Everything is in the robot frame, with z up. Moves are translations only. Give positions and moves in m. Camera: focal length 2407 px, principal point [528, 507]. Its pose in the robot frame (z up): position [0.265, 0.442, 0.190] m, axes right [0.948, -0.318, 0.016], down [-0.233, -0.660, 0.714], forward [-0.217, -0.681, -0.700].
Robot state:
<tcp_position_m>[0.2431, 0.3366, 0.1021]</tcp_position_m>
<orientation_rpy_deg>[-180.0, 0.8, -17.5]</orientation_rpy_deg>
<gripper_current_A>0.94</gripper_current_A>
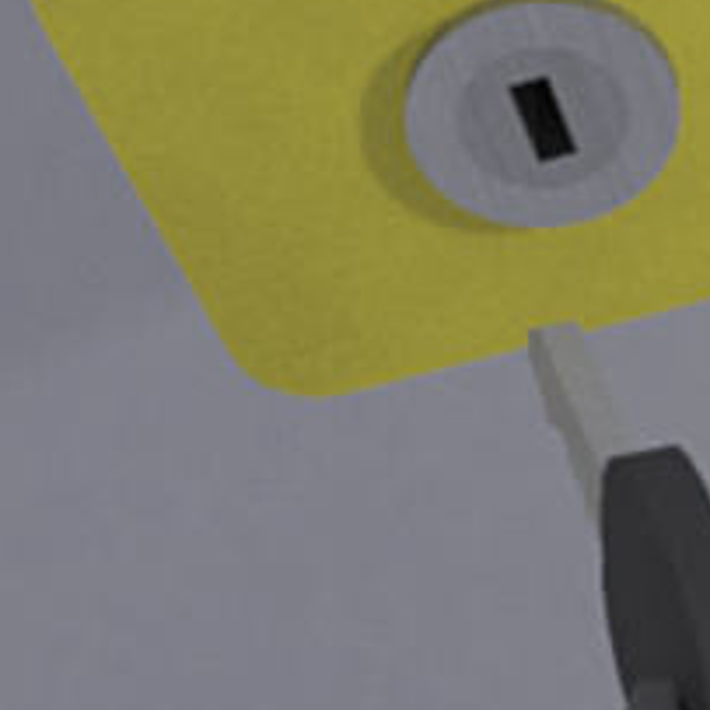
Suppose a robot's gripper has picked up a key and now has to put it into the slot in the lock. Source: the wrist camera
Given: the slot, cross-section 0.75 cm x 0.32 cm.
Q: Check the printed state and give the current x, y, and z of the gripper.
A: [0.2431, 0.3366, 0.1021]

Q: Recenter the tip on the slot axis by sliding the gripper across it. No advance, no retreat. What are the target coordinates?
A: [0.2431, 0.3359, 0.1021]
